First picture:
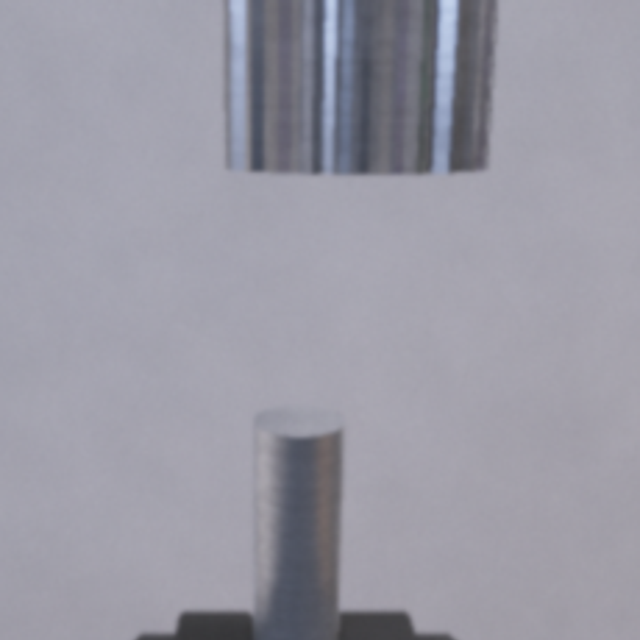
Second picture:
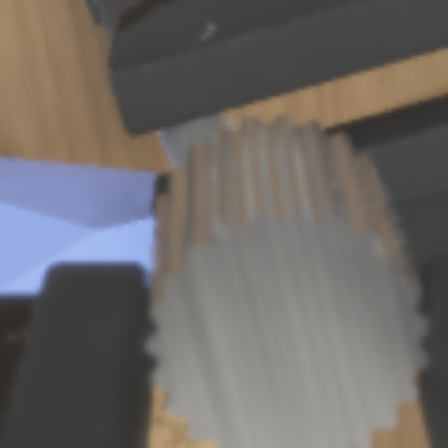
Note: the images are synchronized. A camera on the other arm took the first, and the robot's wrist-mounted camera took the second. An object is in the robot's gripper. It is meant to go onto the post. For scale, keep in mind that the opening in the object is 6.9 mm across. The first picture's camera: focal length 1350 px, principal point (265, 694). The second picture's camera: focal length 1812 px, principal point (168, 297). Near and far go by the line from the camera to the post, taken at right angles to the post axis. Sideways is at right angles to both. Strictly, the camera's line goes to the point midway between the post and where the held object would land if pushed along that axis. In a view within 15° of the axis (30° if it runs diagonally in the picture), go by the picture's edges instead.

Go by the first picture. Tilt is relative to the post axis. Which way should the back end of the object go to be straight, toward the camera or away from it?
Toward the camera, by 8°.

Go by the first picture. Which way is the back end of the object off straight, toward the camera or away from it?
Away from the camera, by 8°.

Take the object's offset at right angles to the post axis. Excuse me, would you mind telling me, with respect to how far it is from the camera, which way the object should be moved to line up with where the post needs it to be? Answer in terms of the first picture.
Farther from the camera

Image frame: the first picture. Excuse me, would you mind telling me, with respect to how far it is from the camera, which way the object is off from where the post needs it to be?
Too near the camera
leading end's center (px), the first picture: (355, 168)
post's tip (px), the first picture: (299, 420)
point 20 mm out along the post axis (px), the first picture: (303, 118)
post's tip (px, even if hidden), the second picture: (239, 210)
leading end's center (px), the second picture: (273, 230)
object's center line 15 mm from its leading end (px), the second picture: (283, 309)
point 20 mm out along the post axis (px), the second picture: (282, 291)
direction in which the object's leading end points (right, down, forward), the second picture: [0.01, -0.36, 0.93]
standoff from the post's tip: 17.1 mm
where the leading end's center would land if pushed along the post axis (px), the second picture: (237, 168)
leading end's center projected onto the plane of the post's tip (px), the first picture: (347, 424)
